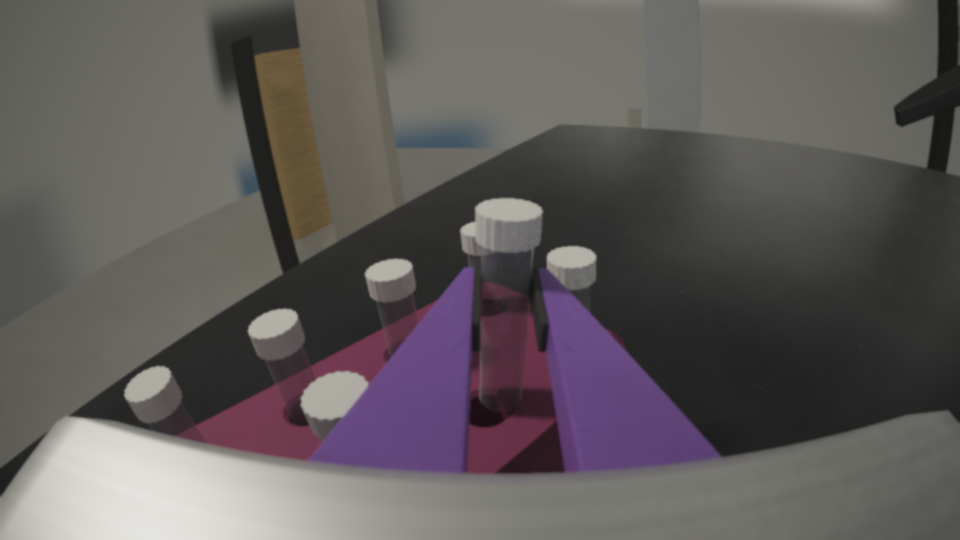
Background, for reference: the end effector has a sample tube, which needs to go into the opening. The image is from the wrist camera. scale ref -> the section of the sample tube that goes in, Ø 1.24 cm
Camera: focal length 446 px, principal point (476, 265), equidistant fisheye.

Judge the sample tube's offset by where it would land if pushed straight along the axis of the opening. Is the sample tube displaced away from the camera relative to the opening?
Yes
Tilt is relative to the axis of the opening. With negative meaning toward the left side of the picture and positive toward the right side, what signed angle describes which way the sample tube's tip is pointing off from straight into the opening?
-6°
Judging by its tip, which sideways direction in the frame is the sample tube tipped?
Left
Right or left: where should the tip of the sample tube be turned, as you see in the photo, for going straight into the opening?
right
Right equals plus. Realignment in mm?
-4.4 mm
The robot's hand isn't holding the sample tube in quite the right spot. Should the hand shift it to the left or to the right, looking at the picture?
It should shift it to the left.
